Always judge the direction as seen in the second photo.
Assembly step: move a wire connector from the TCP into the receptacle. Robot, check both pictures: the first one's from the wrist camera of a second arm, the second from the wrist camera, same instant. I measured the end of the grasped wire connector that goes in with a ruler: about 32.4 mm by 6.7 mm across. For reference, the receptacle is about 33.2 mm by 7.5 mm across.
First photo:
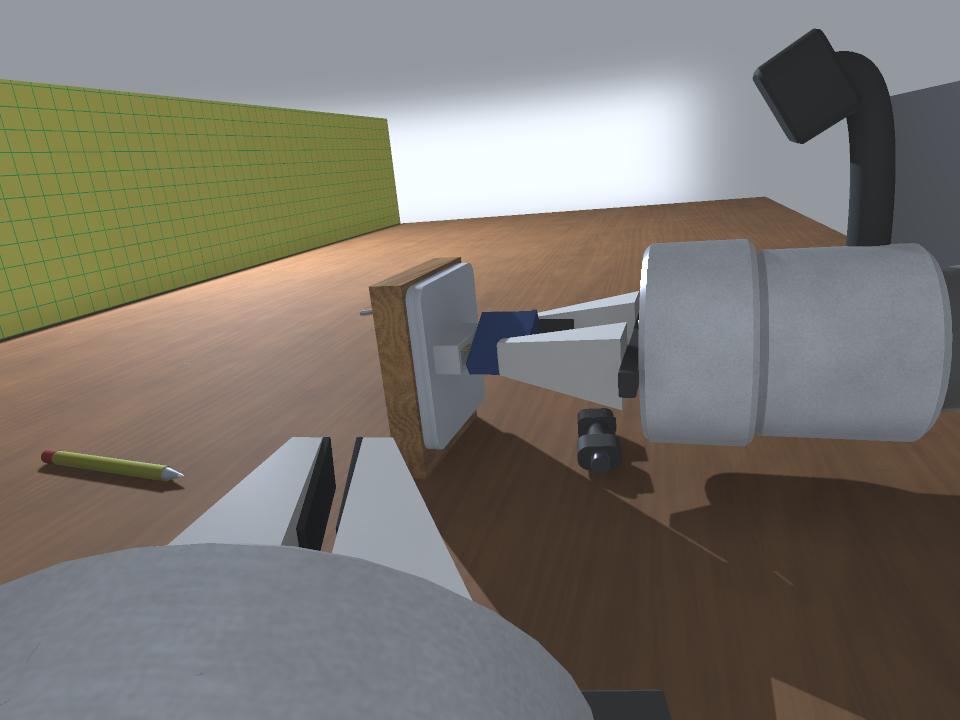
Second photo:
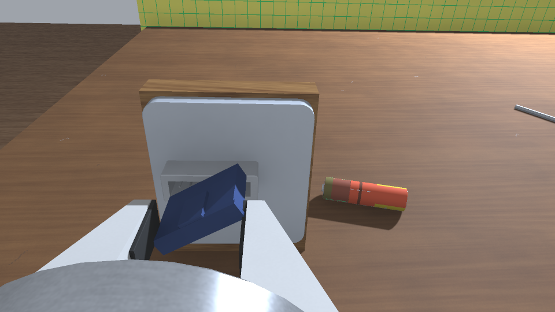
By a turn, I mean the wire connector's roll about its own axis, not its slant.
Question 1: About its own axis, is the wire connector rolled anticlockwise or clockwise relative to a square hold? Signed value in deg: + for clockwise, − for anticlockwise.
-30
